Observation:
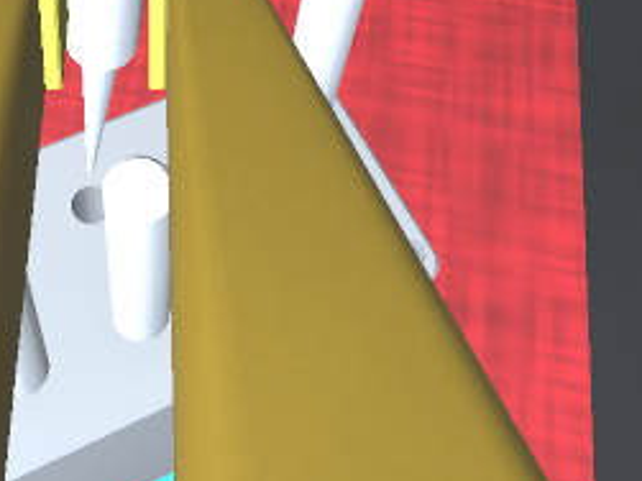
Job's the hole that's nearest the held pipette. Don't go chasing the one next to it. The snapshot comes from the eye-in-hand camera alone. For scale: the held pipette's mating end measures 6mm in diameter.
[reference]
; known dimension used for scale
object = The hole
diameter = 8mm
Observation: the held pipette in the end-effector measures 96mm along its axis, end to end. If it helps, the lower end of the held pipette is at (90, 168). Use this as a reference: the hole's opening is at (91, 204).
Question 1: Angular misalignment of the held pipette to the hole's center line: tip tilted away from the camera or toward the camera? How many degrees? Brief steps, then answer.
If it were straight, the held pipette would be seen about 25° from end-on
It's seen about 28° from end-on
Its back end leans 28 - 25 = 3° away from the camera, so its tip points toward the camera
Final answer: toward, 3°

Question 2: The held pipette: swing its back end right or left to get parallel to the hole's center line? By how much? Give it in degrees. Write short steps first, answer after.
Tip at (90, 168)
30 mm back along its center line: (98, 75)
If it were straight, that would be at (82, 83)
The difference has a component of 16.8 px right
At about 6.62 px/mm, that's 16.8 / 6.62 = 2.5 mm
Its back end leans asin(2.5 / 30) = 5° that way, so its tip points left
Final answer: left, 5°

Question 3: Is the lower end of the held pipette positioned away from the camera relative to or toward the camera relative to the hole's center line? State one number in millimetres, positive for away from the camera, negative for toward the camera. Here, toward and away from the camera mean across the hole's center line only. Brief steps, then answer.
Tip at (90, 168), hole at (91, 204)
Gap along the axis ≈ 27.1 mm
Pushed straight in, it lands at (96, 228)
Its miss has a component of 24.4 px toward the camera
Scale that way ≈ 4.85 px/mm
Offset = 24.4 / 4.85 = 5.0 mm
Final answer: -5.0

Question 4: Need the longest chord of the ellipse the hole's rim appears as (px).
41 px

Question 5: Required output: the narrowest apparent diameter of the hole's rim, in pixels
38 px

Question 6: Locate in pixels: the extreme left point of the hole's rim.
(71, 207)

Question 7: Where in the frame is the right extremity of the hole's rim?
(111, 202)

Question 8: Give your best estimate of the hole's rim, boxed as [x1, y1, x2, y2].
[71, 186, 111, 224]

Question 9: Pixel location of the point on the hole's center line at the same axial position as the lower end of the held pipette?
(85, 142)

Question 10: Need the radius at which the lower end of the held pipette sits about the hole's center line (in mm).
5.1 mm
